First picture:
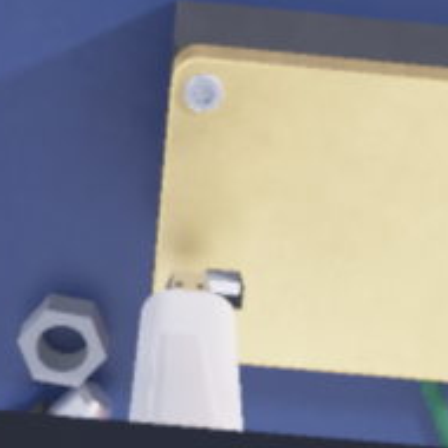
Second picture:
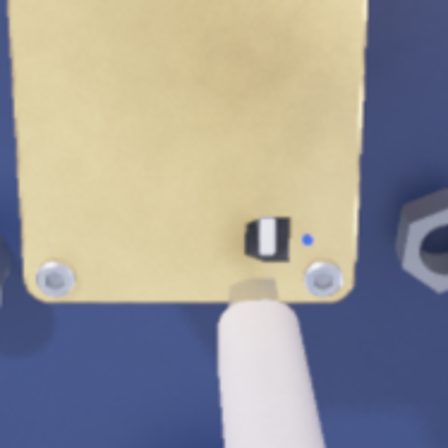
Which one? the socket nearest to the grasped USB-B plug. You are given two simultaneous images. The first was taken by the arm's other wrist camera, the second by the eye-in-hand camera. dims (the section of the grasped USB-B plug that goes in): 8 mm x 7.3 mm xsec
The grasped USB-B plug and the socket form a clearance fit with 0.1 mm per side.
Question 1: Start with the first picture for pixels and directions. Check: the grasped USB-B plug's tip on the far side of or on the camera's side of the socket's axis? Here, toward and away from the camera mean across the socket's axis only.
camera's side
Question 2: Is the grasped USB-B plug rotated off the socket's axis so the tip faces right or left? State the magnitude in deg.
0°
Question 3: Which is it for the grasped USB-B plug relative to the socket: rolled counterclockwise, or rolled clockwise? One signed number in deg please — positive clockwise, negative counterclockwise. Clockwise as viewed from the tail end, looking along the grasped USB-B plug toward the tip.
0
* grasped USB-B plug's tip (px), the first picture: (187, 290)
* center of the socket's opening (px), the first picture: (221, 289)
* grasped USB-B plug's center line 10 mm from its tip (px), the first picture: (187, 317)
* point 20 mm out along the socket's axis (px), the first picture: (224, 337)
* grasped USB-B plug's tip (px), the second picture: (251, 300)
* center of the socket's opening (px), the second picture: (267, 239)
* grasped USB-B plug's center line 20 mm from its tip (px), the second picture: (262, 373)
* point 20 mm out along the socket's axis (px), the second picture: (274, 302)
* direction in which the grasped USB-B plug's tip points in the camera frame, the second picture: [-0.04, -0.30, 0.95]
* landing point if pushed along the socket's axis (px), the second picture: (250, 273)
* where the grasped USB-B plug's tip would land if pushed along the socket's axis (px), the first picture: (188, 271)
